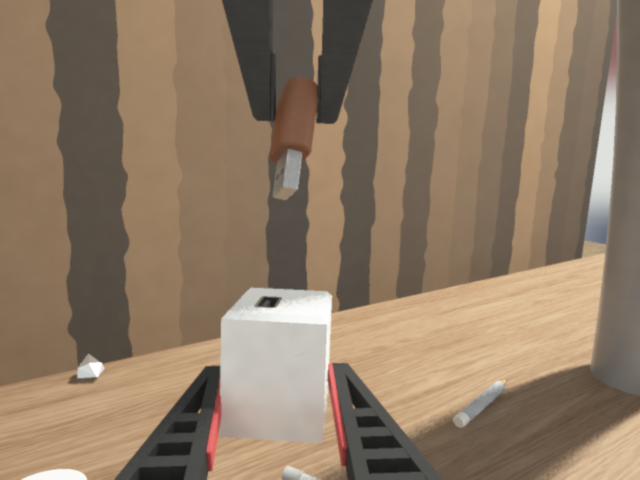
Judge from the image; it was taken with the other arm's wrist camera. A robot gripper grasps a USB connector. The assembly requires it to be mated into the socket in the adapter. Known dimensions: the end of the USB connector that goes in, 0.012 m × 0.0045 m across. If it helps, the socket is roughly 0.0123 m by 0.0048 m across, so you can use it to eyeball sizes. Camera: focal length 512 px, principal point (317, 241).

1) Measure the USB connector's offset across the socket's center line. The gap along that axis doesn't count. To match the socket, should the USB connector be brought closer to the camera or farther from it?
Closer
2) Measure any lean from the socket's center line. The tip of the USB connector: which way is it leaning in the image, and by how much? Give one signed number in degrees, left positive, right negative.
6°
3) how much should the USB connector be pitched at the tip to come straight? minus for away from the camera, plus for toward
-20°
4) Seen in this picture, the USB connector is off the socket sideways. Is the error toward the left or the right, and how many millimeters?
Toward the right, 3.8 mm
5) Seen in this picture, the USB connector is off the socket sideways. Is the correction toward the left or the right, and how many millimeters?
Toward the left, 3.8 mm
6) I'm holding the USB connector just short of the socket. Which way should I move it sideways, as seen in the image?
Left.
